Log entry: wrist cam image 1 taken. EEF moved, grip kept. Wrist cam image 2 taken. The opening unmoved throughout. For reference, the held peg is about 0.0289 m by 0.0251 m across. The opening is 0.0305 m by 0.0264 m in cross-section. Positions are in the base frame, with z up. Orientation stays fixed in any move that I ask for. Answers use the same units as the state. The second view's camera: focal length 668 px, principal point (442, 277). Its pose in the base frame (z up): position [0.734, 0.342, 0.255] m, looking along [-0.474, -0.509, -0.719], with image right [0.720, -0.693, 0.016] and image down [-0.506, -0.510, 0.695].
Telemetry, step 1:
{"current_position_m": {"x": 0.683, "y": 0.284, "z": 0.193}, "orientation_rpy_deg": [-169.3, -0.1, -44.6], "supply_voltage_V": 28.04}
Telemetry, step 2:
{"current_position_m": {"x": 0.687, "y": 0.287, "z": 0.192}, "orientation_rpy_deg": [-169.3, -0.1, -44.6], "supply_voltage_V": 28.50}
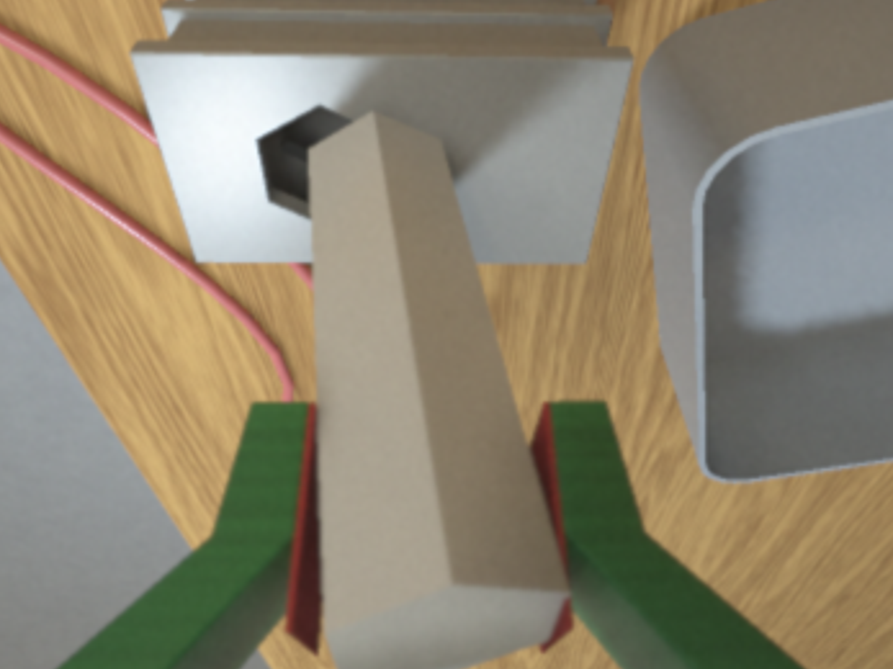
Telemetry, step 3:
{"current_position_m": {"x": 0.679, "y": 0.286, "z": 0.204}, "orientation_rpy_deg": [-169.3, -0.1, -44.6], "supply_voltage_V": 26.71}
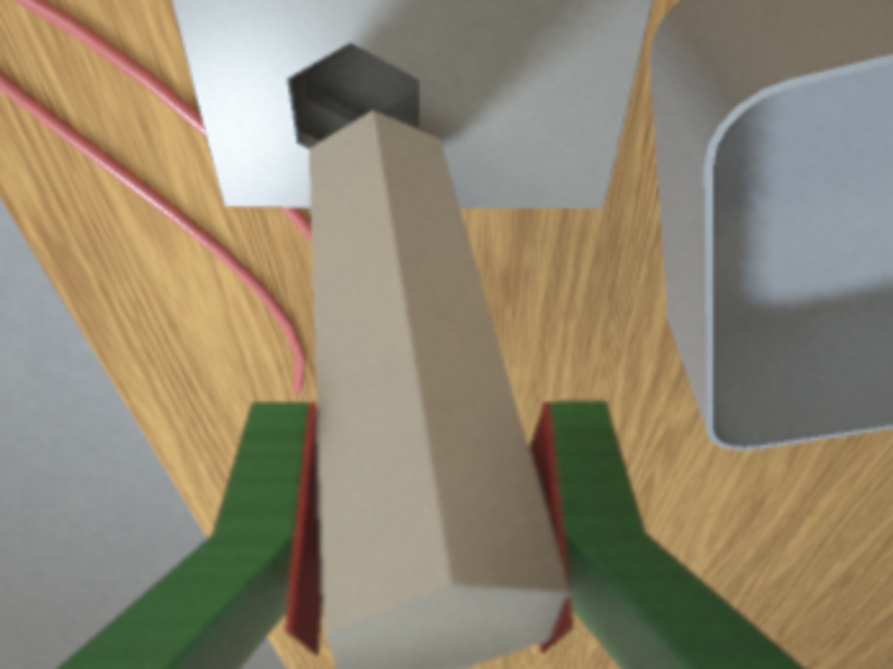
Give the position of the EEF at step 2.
{"x": 0.687, "y": 0.287, "z": 0.192}
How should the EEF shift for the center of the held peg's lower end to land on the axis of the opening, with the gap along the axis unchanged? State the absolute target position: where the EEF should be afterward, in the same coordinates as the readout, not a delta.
{"x": 0.679, "y": 0.293, "z": 0.204}
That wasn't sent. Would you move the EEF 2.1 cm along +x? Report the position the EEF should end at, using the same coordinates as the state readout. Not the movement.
{"x": 0.700, "y": 0.286, "z": 0.204}
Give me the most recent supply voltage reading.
26.71 V
